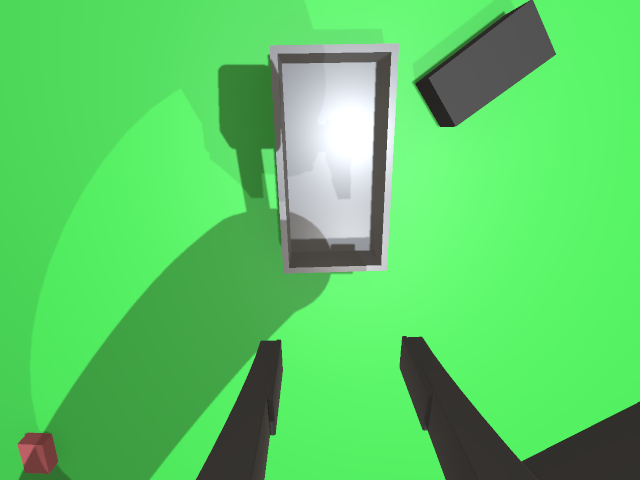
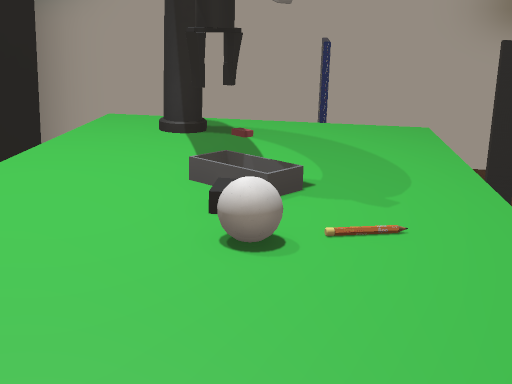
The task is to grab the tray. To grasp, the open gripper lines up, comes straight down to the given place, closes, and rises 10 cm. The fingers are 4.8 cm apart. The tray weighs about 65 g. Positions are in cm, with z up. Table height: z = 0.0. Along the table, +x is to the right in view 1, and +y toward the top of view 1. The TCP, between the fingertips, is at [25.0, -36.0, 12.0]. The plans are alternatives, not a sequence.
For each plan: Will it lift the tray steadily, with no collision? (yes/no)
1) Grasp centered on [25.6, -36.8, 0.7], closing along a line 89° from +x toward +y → yes
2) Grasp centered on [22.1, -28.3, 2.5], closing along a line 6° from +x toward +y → yes
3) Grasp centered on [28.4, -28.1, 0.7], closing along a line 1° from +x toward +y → yes
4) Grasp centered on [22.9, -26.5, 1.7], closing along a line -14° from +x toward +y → yes
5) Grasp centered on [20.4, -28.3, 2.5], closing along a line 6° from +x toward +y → yes
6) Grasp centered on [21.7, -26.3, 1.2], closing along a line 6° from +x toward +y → yes
